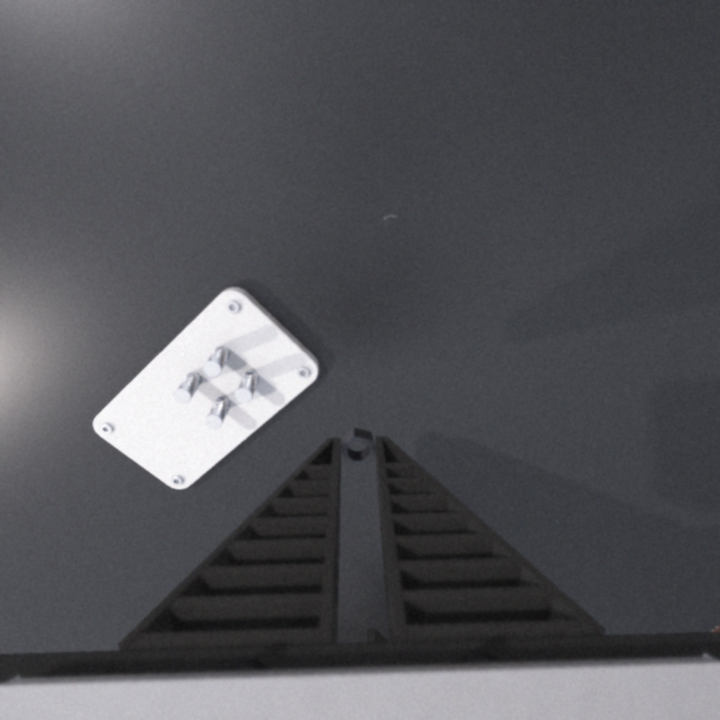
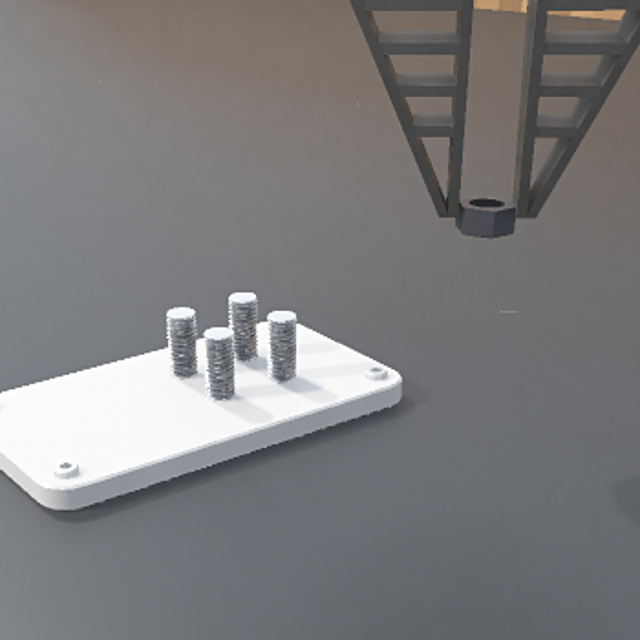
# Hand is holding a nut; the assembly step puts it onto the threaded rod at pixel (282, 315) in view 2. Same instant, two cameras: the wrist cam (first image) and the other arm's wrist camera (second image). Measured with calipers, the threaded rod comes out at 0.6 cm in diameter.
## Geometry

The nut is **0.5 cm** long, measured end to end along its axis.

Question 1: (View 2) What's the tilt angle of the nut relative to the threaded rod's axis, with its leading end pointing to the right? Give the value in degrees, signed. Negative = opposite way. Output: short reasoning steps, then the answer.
Leading end at (483, 230)
10 mm back along its center line: (489, 176)
If it were straight, that would be at (488, 176)
The difference has a component of 1.3 px to the right
At about 5.64 px/mm, that's 1.3 / 5.64 = 0.2 mm
Its back end leans asin(0.2 / 10) = 1° that way, so its leading end points to the left
Final answer: -1
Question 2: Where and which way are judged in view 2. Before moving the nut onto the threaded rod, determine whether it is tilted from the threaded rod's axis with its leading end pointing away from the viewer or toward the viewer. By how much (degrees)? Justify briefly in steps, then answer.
Leading end at (483, 230)
10 mm back along its center line: (489, 176)
If it were straight, that would be at (488, 176)
The difference has a component of 0.3 px away from the viewer
At about 1.49 px/mm, that's 0.3 / 1.49 = 0.2 mm
Its back end leans asin(0.2 / 10) = 1° that way, so its leading end points toward the viewer
Final answer: Toward, 1 deg
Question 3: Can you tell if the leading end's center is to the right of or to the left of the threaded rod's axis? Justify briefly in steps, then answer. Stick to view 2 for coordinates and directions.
Leading end at (483, 230), threaded rod at (282, 315)
Gap along the axis ≈ 19.8 mm
Pushed straight on, it lands at (476, 331)
Its miss has a component of 194.7 px to the right
Scale that way ≈ 5.17 px/mm
Offset = 194.7 / 5.17 = 37.7 mm
Final answer: Right
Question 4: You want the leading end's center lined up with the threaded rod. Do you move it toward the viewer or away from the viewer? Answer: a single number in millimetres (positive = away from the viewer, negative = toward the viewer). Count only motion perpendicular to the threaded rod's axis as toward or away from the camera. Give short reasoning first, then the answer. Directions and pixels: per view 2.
View 2: leading end at (483, 230), threaded rod at (282, 315)
View 1: leading end at (357, 442), threaded rod at (243, 396)
Let g be the gap along the axis, d the offset away from view 2's camera, and s the offset to the right in view 2
s ≈ 37.6 mm
In view 2 it looks 15.4 mm out along the axis: 0.93 g + 0.36 d - 0.03 s = 15.4
In view 1 it looks 0.6 mm out along the axis: 0.53 g - 0.76 d - 0.38 s = 0.6
Solving: g = 20.0 mm, d = -5.7 mm
Final answer: 5.7
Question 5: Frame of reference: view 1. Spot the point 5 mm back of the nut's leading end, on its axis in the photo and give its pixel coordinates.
(358, 451)
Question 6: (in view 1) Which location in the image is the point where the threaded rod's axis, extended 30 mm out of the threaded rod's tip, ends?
(221, 449)
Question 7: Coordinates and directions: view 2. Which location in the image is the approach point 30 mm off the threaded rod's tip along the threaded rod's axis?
(282, 165)
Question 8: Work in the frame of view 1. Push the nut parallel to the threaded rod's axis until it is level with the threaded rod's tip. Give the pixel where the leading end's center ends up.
(356, 408)
